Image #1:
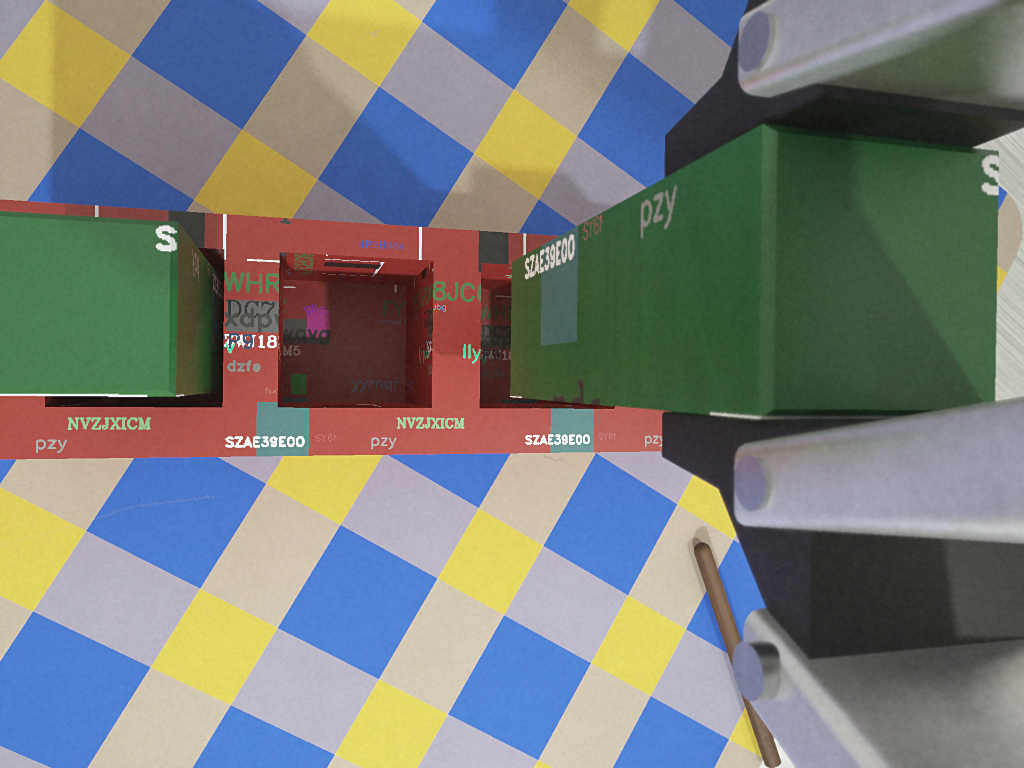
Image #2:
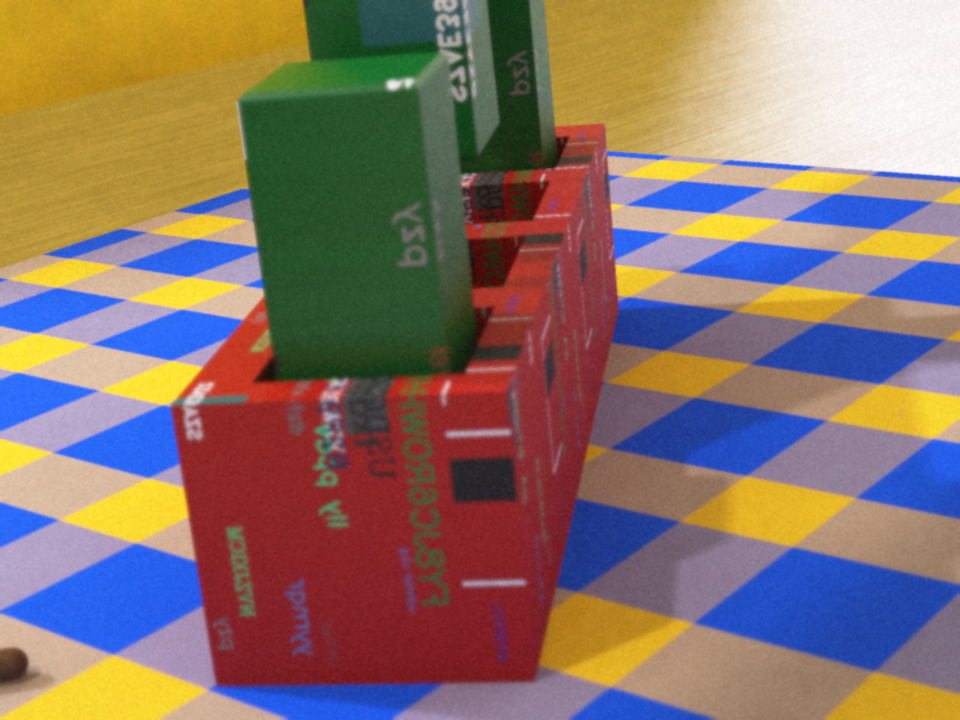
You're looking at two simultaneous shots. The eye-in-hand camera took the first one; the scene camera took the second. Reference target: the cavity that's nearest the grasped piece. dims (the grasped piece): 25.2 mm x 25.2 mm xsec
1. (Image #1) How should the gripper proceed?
It's lined up and straight, so guide it straight in.

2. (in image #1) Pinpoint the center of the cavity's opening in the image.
(549, 337)

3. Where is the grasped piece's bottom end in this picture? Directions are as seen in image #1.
(573, 331)

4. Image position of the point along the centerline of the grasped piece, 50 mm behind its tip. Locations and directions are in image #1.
(703, 309)

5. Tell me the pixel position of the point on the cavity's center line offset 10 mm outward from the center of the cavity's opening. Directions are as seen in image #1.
(564, 335)

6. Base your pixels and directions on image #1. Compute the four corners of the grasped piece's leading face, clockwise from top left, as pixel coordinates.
(515, 267), (630, 273), (628, 393), (513, 392)

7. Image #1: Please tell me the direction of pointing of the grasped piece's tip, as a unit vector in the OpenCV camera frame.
[-0.26, -0.01, 0.96]

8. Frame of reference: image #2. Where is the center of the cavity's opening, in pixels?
(425, 265)

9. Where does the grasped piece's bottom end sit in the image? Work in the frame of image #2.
(415, 149)

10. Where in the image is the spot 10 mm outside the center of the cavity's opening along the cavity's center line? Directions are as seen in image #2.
(419, 207)

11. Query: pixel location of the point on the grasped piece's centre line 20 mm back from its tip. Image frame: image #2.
(401, 29)

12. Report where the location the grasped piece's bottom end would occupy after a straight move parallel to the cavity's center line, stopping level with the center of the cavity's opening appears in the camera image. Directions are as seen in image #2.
(427, 262)

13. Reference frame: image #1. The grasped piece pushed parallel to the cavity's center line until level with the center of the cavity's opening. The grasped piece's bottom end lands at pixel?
(542, 337)
